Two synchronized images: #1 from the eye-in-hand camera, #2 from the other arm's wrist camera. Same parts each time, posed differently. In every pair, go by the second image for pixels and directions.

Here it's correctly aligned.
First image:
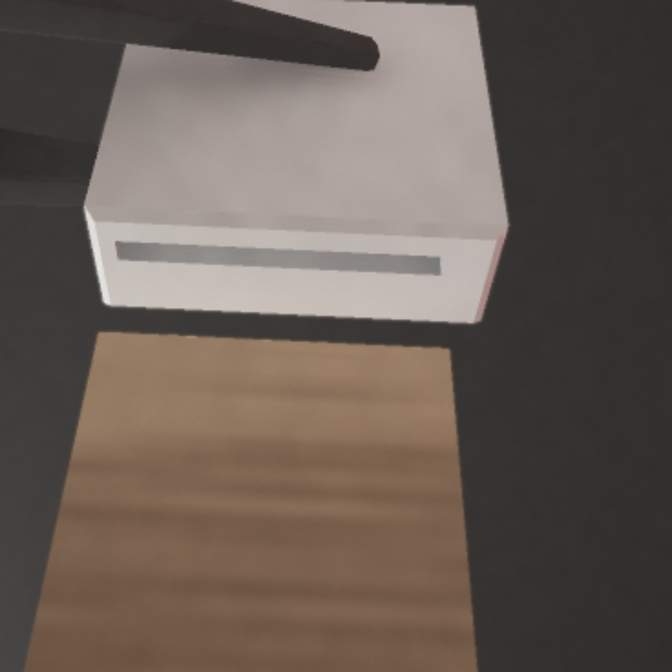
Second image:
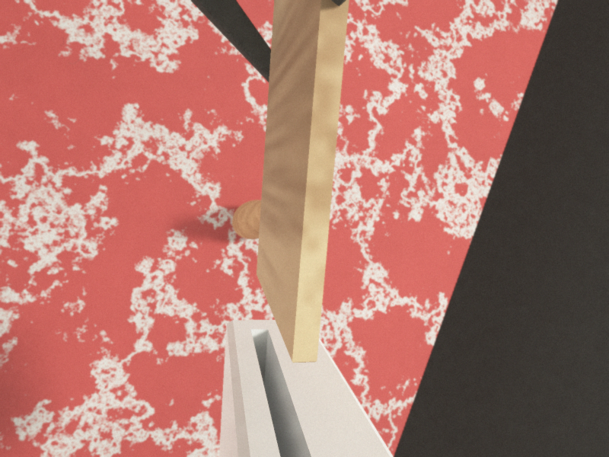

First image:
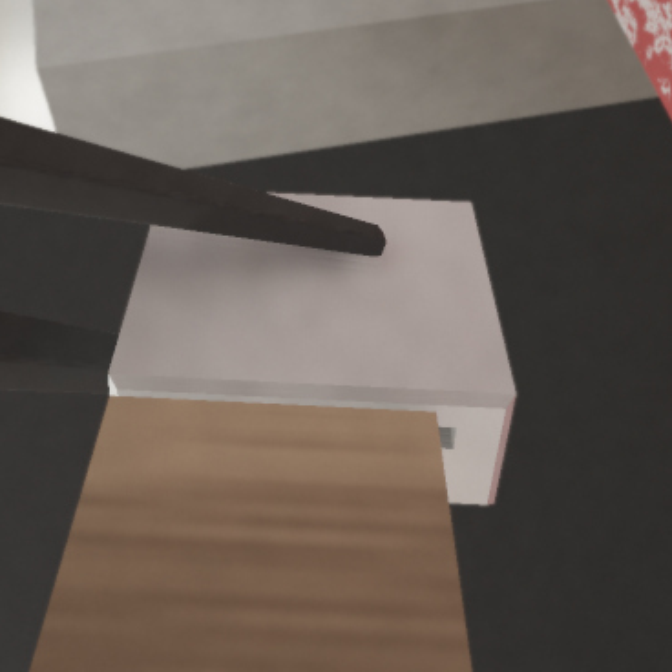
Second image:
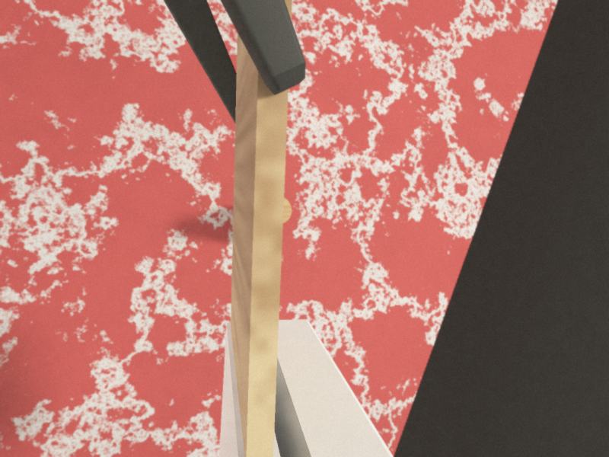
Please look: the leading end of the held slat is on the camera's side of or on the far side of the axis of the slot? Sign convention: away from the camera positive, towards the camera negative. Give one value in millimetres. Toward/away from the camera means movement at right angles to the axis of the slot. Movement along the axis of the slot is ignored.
-4.2
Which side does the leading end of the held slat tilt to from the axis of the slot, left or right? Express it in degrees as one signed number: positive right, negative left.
2
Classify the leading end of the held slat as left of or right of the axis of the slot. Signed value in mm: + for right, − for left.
-5.3
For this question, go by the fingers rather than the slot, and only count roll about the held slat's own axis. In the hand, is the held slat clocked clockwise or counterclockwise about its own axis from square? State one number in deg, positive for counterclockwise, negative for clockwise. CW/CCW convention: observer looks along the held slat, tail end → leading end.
0
